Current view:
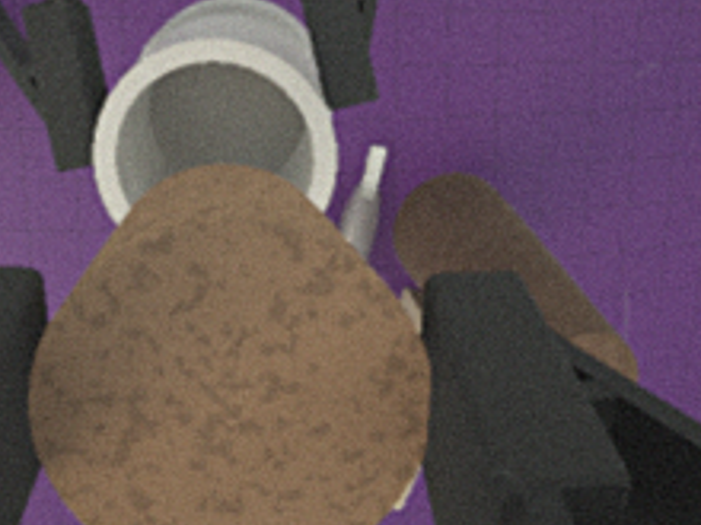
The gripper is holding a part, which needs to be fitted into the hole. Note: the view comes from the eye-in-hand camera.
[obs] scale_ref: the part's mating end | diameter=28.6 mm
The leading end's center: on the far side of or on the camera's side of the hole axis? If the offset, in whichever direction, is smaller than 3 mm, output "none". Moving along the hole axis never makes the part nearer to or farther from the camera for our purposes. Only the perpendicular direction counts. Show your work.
Leading end at (224, 280), hole at (214, 160)
Gap along the axis ≈ 30.9 mm
Pushed straight in, it lands at (236, 200)
Its miss has a component of 34.2 px away from the camera
Scale that way ≈ 6.63 px/mm
Offset = 34.2 / 6.63 = 5.2 mm
Answer: far side
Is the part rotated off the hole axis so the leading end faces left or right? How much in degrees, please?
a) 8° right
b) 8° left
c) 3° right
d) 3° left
d
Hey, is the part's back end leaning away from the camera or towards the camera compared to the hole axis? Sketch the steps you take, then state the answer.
Leading end at (224, 280)
30 mm back along its center line: (230, 388)
If it were straight, that would be at (203, 417)
The difference has a component of 32.3 px towards the camera
At about 10.49 px/mm, that's 32.3 / 10.49 = 3.1 mm
Its back end leans asin(3.1 / 30) = 6° that way, so its leading end points away from the camera
Answer: towards
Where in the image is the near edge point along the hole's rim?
(234, 63)
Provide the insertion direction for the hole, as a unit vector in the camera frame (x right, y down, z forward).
[0.00, -0.14, 0.99]
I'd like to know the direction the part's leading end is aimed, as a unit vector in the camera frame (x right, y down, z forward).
[-0.07, -0.05, 1.00]
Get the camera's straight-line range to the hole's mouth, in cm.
12.9 cm
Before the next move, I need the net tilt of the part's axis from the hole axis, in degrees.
7
